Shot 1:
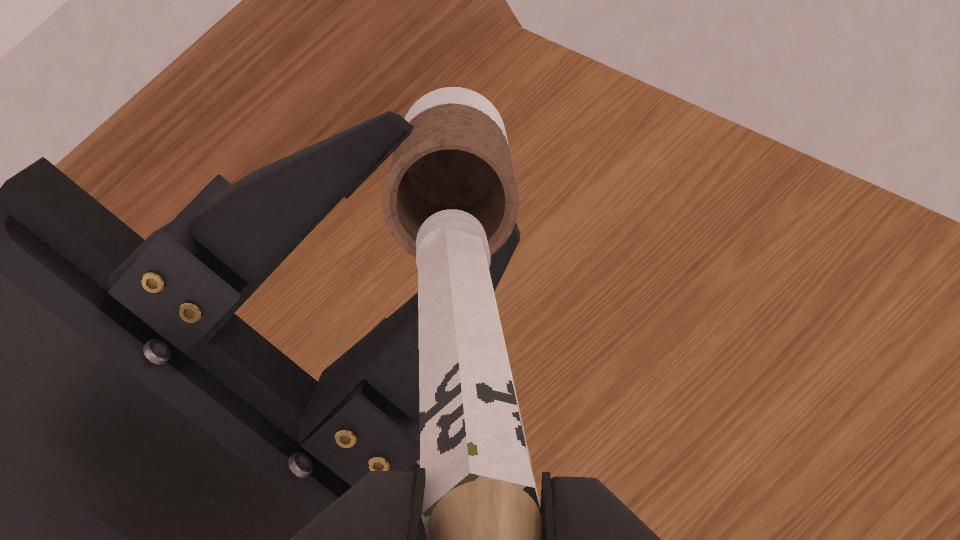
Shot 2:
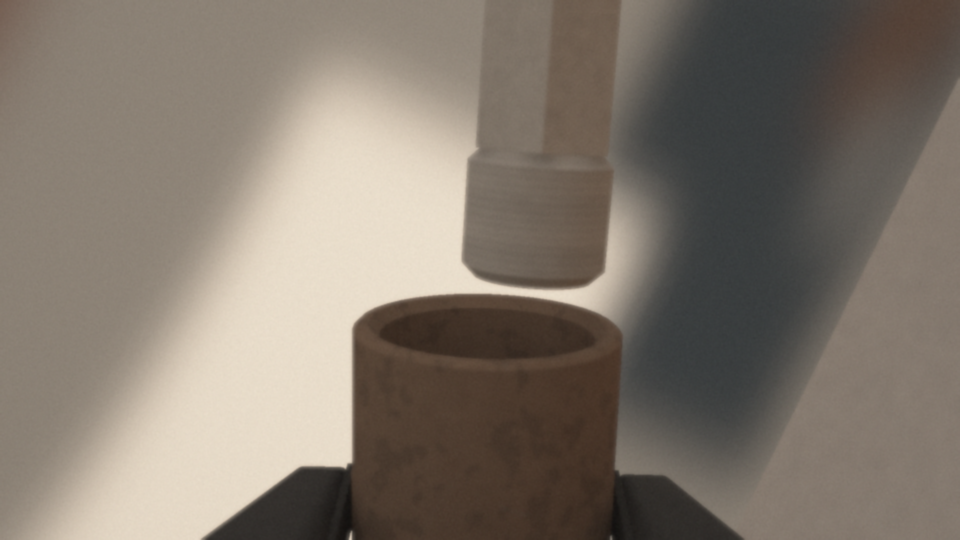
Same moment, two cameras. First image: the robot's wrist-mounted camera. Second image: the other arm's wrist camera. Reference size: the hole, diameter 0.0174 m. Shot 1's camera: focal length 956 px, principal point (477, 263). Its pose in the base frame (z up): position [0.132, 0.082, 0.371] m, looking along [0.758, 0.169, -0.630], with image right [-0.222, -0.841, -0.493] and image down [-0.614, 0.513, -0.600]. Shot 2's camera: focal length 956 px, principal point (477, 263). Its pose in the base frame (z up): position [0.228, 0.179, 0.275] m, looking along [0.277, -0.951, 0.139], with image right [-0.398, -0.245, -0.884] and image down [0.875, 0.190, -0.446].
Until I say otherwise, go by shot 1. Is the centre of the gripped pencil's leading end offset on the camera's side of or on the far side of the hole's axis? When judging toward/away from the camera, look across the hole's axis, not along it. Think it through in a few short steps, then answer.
Shot 1: leading end at (451, 241), hole at (450, 204)
Shot 2: leading end at (531, 277), hole at (487, 323)
Let g be the gap along the axis, d the offset away from shot 1's camera, and s the offset to the right in shot 1
s ≈ 0.3 mm
In shot 1 it looks 5.7 mm out along the axis: 0.28 g + 0.96 d = 5.7
In shot 2 it looks 3.6 mm out along the axis: 0.96 g - 0.2 d + 0.18 s = 3.6
Solving: g = 4.6 mm, d = 4.6 mm
Answer: far side
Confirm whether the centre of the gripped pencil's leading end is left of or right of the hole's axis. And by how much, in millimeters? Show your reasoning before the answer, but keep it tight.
Leading end at (451, 241), hole at (450, 204)
Gap along the axis ≈ 4.6 mm
Pushed straight in, it lands at (451, 232)
Its miss has a component of 1.8 px right
Scale that way ≈ 6.28 px/mm
Offset = 1.8 / 6.28 = 0.3 mm
Answer: 0.3 mm right
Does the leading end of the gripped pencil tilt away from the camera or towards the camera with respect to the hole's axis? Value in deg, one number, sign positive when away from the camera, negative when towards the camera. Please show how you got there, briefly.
Leading end at (451, 241)
50 mm back along its center line: (468, 389)
If it were straight, that would be at (446, 389)
The difference has a component of 0.1 px towards the camera
At about 8.43 px/mm, that's 0.1 / 8.43 = 0.0 mm
Its back end leans asin(0.0 / 50) = 0° that way
Answer: 0
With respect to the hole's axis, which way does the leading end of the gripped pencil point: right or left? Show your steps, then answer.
Leading end at (451, 241)
50 mm back along its center line: (468, 389)
If it were straight, that would be at (446, 389)
The difference has a component of 22.3 px right
At about 9.4 px/mm, that's 22.3 / 9.4 = 2.4 mm
Its back end leans asin(2.4 / 50) = 3° that way, so its leading end points left
Answer: left
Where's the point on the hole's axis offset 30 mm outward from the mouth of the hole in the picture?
(448, 269)
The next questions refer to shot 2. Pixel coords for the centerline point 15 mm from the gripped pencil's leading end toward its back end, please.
(546, 78)
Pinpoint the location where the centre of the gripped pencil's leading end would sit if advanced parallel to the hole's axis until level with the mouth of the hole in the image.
(529, 336)
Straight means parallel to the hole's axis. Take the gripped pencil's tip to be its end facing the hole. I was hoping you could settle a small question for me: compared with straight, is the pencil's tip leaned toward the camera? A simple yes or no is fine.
Yes
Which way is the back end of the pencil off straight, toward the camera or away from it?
Away from the camera, by 2°.
